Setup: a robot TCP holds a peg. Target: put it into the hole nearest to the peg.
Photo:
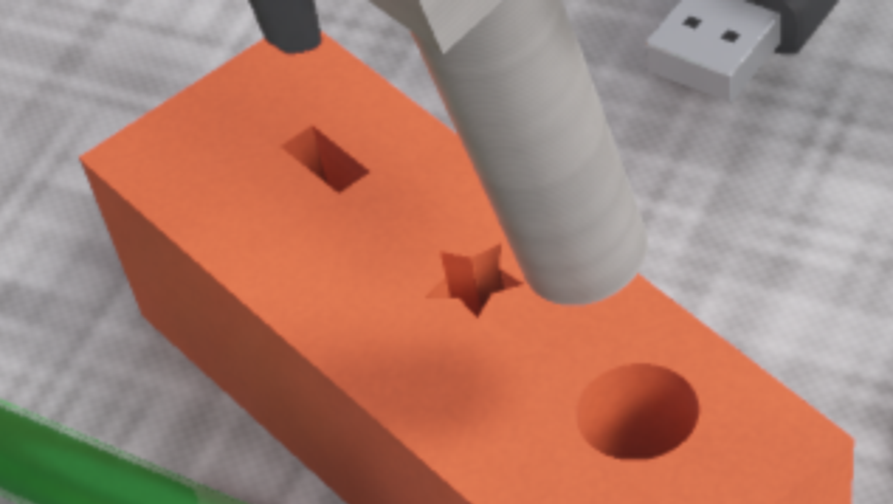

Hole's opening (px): [637, 411]
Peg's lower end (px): [584, 251]
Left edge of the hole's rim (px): [575, 418]
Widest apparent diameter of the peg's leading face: 131 px
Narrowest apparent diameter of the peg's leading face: 101 px
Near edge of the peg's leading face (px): [590, 303]
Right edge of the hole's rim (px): [699, 404]
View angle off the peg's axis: 40°
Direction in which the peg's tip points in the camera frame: [0.23, 0.43, 0.87]

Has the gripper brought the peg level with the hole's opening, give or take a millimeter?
No
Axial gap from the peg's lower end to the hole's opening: 19.5 mm
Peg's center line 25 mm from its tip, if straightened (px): [555, 21]
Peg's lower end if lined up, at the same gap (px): [623, 267]

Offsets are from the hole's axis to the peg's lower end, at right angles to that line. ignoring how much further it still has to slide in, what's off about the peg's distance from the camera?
it's too far

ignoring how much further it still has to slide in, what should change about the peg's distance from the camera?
make it closer

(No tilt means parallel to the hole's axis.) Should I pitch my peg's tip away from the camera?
No.

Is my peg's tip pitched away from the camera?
Yes.

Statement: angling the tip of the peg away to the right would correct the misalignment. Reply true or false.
false

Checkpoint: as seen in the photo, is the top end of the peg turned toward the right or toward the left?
left
